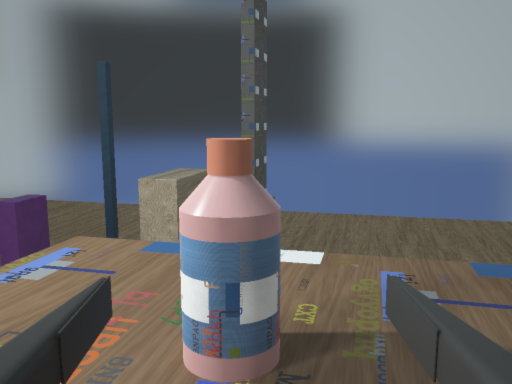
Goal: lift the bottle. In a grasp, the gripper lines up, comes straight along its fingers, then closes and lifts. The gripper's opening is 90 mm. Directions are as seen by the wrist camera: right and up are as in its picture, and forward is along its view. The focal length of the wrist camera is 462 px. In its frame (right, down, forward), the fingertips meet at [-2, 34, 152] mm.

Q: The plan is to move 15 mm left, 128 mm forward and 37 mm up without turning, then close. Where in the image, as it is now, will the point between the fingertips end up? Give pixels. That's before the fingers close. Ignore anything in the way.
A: [228, 186]

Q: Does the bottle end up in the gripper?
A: No.
